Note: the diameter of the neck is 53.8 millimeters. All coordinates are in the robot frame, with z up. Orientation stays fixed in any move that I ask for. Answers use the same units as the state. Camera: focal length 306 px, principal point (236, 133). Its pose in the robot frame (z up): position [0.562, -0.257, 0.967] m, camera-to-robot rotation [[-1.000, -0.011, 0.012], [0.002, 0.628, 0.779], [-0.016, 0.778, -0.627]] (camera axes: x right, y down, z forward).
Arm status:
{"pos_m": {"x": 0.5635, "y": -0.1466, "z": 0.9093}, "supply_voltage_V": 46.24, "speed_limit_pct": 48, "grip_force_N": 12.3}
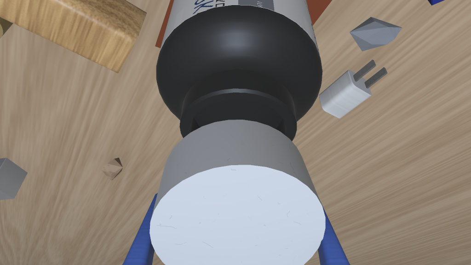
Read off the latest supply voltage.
46.24 V

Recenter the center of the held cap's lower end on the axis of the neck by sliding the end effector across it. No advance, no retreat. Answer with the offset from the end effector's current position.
{"x": -0.0011, "y": -0.0012, "z": 0.0000}

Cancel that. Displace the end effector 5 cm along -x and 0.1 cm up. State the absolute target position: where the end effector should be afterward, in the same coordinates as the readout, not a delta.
{"x": 0.5135, "y": -0.1466, "z": 0.9103}
